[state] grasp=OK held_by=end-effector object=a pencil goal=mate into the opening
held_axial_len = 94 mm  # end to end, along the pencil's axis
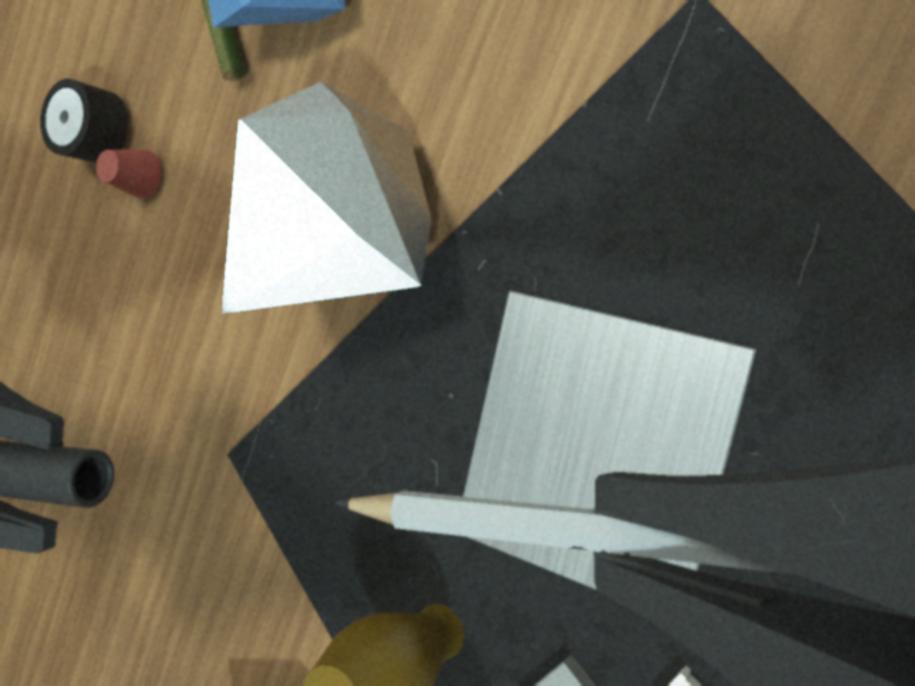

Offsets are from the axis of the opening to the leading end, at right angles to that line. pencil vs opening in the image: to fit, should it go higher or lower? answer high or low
low
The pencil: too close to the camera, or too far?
Too far
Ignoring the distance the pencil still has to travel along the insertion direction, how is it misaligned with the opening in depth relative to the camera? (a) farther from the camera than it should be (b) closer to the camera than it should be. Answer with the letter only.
a
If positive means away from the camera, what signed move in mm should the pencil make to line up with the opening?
-2.4 mm
